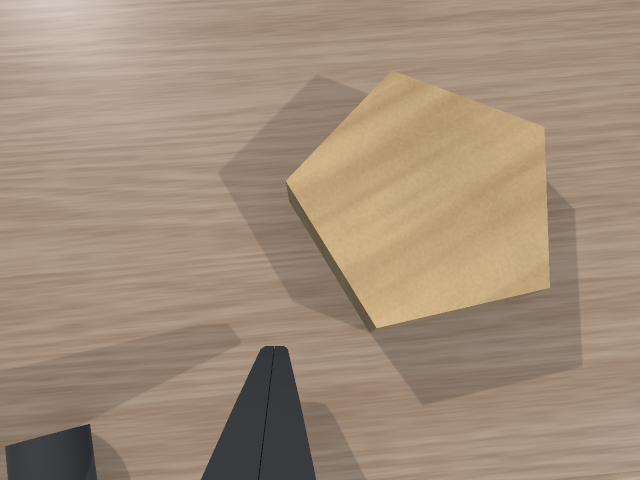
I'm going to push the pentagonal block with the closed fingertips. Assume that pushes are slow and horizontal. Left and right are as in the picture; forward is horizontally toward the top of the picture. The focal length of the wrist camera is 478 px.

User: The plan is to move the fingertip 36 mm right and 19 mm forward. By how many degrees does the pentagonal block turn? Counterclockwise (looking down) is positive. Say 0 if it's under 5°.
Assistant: 22

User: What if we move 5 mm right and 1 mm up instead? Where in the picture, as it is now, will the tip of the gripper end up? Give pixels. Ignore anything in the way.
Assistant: (298, 351)

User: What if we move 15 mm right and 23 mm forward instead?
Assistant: (340, 251)

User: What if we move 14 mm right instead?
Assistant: (339, 352)
